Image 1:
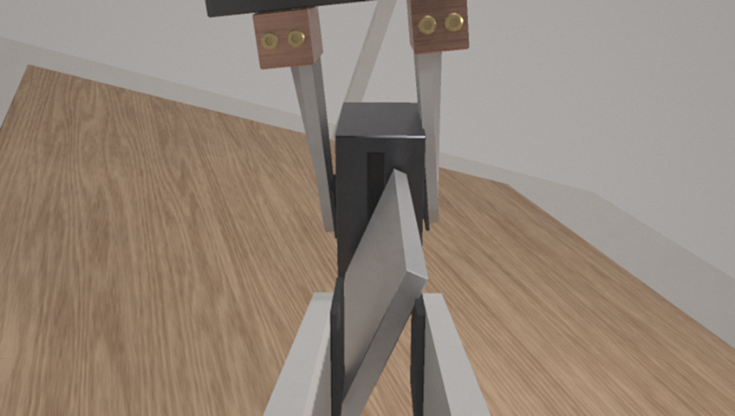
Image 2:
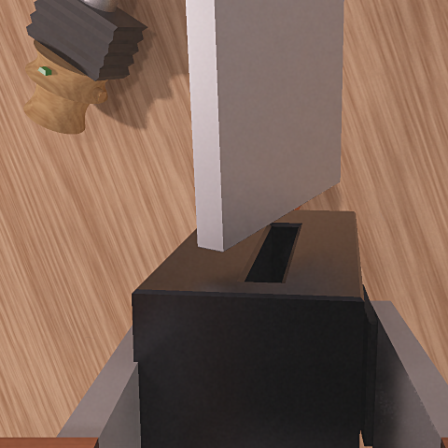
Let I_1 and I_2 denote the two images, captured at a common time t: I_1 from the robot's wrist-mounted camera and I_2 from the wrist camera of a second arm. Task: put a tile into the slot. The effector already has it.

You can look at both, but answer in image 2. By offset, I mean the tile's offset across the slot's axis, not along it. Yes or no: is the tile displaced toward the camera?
No
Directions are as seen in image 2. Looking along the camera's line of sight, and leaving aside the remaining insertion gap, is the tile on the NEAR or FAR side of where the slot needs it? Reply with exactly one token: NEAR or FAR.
FAR
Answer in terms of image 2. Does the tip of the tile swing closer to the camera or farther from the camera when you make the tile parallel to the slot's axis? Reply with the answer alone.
Closer
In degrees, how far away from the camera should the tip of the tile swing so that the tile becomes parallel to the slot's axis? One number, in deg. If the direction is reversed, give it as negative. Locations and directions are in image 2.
-8
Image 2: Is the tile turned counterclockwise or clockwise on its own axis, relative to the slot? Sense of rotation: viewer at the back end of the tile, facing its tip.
Clockwise
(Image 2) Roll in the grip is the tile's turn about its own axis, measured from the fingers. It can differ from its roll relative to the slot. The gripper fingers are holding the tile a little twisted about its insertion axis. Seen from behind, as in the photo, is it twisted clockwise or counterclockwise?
Clockwise
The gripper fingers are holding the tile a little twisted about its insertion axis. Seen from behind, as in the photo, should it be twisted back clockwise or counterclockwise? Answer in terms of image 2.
Counterclockwise
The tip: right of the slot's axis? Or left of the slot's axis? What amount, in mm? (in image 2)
0.4 mm right
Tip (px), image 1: (375, 224)
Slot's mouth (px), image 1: (376, 211)
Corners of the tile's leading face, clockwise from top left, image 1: (394, 168), (406, 174), (357, 278), (345, 273)
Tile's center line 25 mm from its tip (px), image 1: (374, 247)
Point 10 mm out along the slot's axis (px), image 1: (375, 223)
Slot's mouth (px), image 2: (275, 247)
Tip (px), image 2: (278, 210)
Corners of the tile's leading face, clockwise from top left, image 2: (197, 247), (319, 179), (340, 182), (223, 252)
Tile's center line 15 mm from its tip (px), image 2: (277, 116)
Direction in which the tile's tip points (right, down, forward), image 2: [0.01, 0.94, 0.33]
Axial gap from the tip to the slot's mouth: 5.3 mm
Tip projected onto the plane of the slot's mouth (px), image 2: (277, 243)
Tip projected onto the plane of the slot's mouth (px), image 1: (375, 218)
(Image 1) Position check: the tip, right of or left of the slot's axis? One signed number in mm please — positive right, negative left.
-0.1
